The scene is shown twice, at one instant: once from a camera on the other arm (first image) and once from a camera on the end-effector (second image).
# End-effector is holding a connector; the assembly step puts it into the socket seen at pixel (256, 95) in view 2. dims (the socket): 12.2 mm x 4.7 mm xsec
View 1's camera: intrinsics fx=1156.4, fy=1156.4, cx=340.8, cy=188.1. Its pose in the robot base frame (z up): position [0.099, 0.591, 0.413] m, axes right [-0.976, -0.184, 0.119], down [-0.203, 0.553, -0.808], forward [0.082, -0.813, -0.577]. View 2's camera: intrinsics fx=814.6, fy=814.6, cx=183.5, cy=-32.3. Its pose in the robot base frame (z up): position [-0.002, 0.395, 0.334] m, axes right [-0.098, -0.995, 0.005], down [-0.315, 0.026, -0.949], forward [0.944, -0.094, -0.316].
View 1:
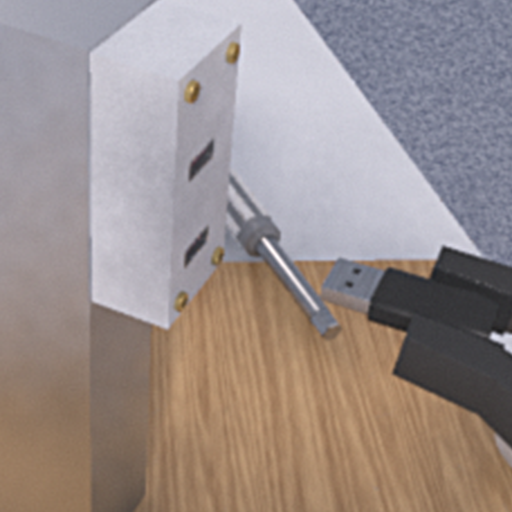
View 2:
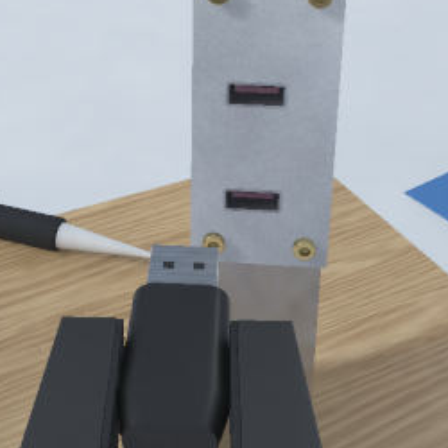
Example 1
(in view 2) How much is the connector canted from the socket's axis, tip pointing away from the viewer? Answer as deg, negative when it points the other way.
+1
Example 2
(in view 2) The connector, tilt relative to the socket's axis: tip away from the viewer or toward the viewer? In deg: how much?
Away, 1°
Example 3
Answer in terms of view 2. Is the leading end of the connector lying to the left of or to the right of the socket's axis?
Left
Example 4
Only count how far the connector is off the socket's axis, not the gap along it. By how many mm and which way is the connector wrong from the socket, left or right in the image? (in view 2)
12 mm left
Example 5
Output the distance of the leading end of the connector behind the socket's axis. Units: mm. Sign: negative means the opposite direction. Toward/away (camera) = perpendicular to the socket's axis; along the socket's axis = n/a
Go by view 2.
+13
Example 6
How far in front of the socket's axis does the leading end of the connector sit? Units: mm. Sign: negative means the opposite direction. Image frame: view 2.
-13
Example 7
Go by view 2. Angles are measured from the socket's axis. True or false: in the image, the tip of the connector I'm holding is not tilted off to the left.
False
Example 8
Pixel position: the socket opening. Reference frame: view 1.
(201, 159)
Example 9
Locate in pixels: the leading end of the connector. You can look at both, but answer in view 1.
(329, 278)
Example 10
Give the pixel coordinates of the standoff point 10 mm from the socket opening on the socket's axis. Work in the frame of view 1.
(238, 172)
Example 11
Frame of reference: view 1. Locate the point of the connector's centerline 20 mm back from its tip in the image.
(410, 303)
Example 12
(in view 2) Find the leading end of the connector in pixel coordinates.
(185, 255)
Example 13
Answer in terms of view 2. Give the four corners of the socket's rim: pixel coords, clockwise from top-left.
(228, 84), (284, 86), (283, 106), (228, 103)
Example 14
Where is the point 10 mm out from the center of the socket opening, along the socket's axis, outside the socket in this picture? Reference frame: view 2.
(256, 117)
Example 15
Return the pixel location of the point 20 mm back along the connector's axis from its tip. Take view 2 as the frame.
(178, 336)
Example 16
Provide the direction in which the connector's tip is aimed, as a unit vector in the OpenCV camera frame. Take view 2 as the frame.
[0.06, -0.30, 0.95]
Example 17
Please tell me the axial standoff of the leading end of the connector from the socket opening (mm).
40 mm
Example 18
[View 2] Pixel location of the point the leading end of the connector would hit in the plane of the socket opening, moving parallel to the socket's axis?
(200, 140)
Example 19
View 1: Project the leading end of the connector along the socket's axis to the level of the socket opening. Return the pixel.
(176, 225)
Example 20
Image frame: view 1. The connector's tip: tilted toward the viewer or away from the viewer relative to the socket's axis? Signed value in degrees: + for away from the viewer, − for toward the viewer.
-1
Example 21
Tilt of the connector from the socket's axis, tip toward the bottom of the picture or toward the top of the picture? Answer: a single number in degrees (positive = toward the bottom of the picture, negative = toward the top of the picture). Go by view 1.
+2
